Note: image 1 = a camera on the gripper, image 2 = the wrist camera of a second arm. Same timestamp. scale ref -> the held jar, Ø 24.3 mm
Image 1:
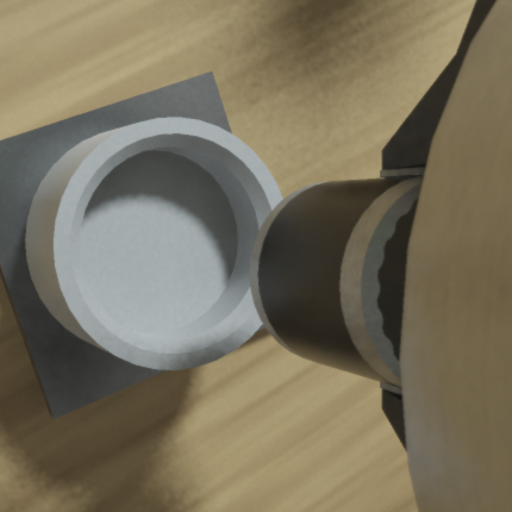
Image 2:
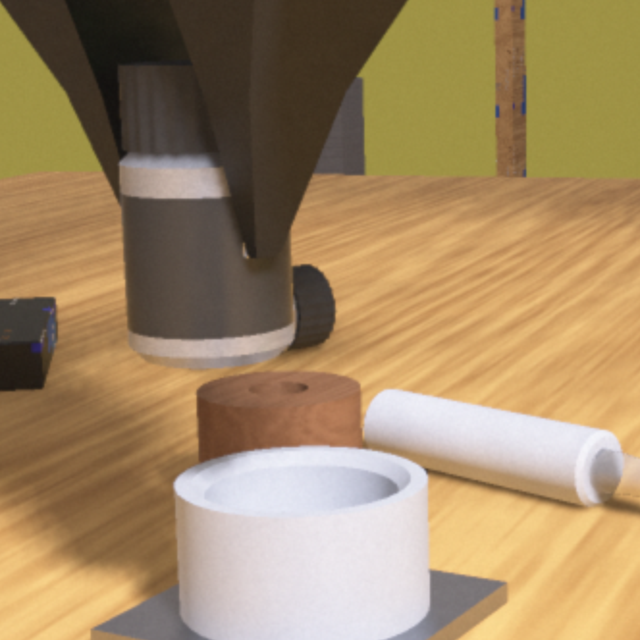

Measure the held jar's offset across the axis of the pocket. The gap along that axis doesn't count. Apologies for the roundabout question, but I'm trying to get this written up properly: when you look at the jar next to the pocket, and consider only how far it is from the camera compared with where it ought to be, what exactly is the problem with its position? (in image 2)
It's too close to the camera
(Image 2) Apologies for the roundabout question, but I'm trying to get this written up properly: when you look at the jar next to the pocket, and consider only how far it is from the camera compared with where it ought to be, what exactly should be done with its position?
Move it farther from the camera
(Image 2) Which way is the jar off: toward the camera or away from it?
Toward the camera, 5.4 mm.
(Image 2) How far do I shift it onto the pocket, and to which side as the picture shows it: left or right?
12.6 mm to the right
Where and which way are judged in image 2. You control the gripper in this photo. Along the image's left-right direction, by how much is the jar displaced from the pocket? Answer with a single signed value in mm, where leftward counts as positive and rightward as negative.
+12.6 mm
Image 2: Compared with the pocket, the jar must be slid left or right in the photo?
Right
